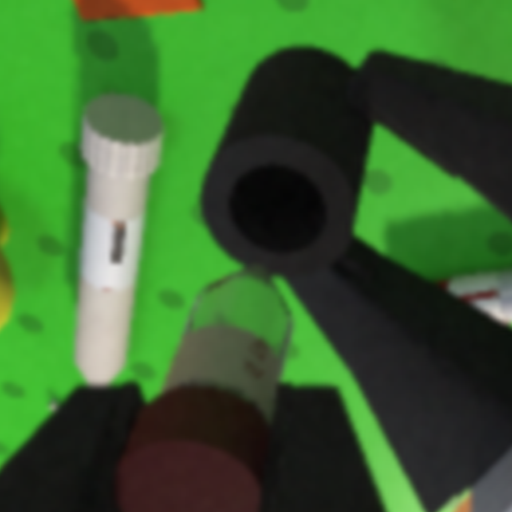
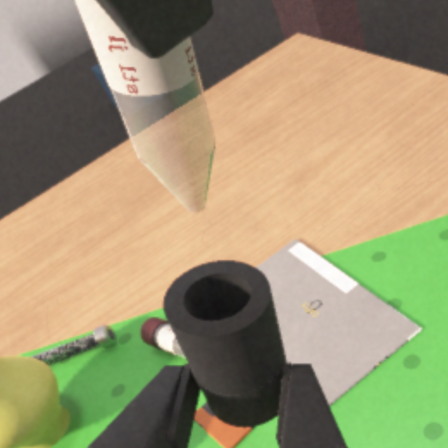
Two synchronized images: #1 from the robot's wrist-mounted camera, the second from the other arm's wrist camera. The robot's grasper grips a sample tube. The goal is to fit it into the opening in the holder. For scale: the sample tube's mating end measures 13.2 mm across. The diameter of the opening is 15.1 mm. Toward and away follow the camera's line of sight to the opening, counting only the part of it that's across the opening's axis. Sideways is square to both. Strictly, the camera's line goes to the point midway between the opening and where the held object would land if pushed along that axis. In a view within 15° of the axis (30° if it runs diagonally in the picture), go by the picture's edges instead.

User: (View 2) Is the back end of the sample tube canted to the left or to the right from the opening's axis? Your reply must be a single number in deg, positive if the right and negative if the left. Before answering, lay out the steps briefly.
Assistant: Tip at (196,207)
20 mm back along its center line: (160,94)
If it were straight, that would be at (159,94)
The difference has a component of 0.3 px to the right
At about 6.61 px/mm, that's 0.3 / 6.61 = 0.0 mm
Its back end leans asin(0.0 / 20) = 0° that way
So: 0

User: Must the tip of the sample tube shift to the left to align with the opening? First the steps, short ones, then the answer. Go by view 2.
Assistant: Tip at (196,207), opening at (217,296)
Gap along the axis ≈ 22.3 mm
Pushed straight in, it lands at (224,294)
Its miss has a component of 7.8 px to the right
Scale that way ≈ 4.55 px/mm
Offset = 7.8 / 4.55 = 1.7 mm
So: Yes
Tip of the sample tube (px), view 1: (256,274)
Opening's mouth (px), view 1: (278,210)
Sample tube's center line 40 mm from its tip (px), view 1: (201,457)
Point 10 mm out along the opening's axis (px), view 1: (268,241)
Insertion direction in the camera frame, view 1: [0.02, -0.64, 0.77]
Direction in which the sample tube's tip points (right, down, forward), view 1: [0.01, -0.64, 0.77]
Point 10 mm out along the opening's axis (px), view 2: (205,260)
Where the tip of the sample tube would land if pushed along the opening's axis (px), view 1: (280,200)

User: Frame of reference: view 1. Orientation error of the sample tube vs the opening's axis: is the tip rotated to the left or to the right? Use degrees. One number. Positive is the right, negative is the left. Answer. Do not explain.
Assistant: 0
